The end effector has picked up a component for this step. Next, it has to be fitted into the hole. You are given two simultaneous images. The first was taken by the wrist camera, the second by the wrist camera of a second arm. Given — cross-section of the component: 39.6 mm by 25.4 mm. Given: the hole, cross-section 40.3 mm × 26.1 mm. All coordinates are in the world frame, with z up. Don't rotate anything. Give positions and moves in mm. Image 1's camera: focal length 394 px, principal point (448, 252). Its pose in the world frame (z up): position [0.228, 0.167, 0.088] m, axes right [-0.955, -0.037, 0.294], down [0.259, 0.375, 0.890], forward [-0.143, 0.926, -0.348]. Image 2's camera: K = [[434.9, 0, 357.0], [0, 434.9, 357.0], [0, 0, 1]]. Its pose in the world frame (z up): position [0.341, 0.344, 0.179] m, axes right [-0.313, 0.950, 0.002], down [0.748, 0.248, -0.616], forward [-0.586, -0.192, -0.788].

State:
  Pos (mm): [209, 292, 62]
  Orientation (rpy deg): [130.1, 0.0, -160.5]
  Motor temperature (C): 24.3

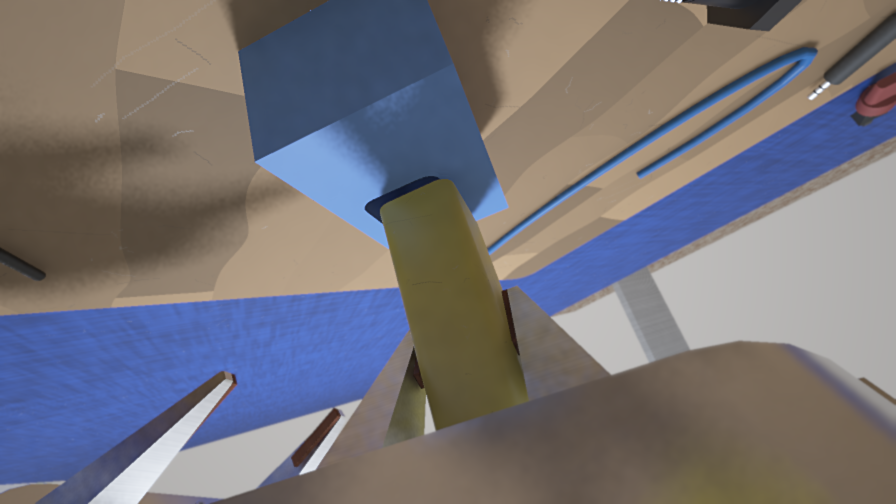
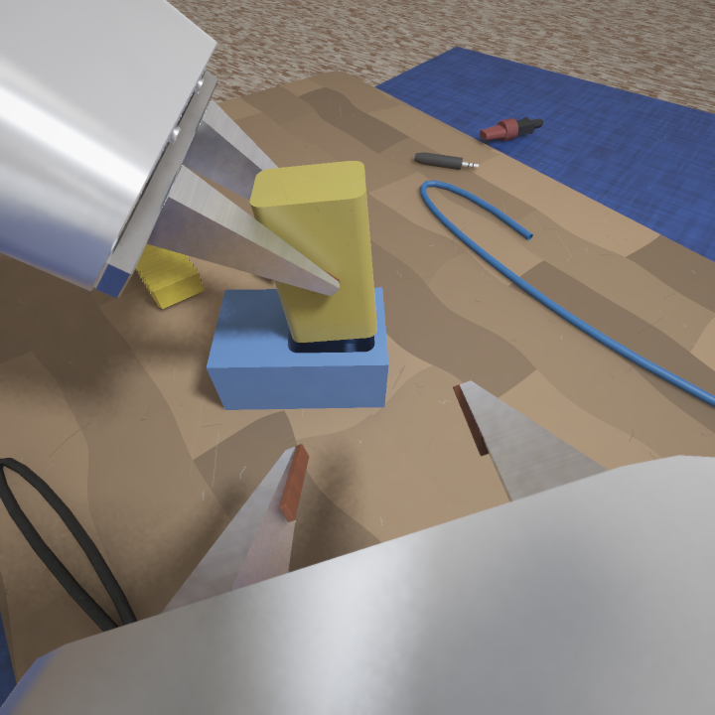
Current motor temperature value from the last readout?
24.3 C
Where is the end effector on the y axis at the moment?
292 mm
